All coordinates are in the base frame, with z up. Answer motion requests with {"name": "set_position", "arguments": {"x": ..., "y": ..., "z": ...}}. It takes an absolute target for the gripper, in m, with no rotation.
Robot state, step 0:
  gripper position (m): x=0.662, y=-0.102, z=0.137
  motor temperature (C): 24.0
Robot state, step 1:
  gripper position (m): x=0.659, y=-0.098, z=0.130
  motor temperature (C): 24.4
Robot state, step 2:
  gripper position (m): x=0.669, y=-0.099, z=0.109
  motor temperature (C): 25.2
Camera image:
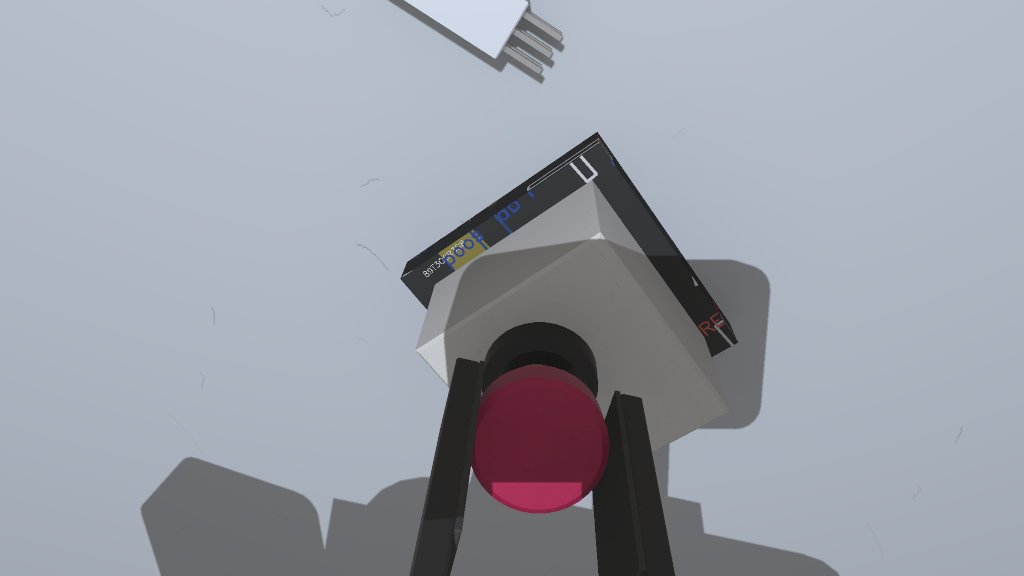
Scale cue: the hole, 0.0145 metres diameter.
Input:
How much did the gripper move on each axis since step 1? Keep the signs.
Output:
x=0.010, y=-0.001, z=-0.021

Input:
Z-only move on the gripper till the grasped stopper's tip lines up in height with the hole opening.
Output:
{"name": "set_position", "arguments": {"x": 0.669, "y": -0.099, "z": 0.103}}
